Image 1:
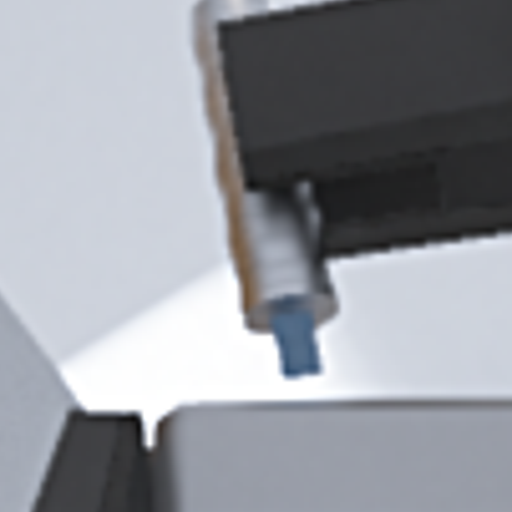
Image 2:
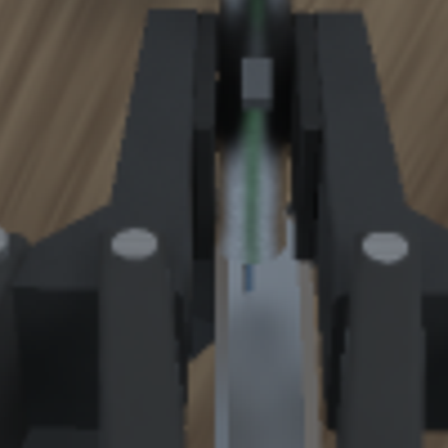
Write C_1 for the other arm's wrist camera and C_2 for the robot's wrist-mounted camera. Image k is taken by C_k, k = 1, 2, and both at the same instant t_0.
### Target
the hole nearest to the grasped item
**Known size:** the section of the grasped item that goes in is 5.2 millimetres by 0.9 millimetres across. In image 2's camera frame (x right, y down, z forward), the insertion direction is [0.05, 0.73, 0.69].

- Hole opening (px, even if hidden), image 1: [268, 409]
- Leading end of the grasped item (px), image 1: [302, 377]
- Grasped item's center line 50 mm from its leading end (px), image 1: [238, 52]
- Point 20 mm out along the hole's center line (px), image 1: [271, 257]
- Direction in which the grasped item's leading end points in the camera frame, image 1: [0.19, 0.88, -0.44]
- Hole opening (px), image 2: [248, 276]
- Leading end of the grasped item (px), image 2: [249, 281]
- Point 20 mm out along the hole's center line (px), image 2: [241, 189]
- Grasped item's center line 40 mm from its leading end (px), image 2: [255, 50]
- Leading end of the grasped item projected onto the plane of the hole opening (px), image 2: [251, 298]
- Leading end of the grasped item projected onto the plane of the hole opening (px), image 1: [302, 409]

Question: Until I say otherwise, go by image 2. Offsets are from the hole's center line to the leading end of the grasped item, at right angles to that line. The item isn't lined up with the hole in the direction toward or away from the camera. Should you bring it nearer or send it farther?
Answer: Farther

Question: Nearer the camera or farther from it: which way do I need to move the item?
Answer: Farther from it.

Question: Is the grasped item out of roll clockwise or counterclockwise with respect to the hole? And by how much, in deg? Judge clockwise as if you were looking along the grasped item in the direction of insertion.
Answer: Hard to tell from this view: somewhere between 26° clockwise and 4° counterclockwise. I'd look again from closer, or from another side.

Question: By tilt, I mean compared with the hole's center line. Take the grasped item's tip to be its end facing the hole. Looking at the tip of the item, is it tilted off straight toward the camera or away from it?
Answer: Toward

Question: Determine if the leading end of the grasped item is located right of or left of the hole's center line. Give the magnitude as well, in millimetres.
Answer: Right, 0.1 mm

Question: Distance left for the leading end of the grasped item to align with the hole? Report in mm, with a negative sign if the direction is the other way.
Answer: 0.1

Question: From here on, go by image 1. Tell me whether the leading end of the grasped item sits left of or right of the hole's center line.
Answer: Right
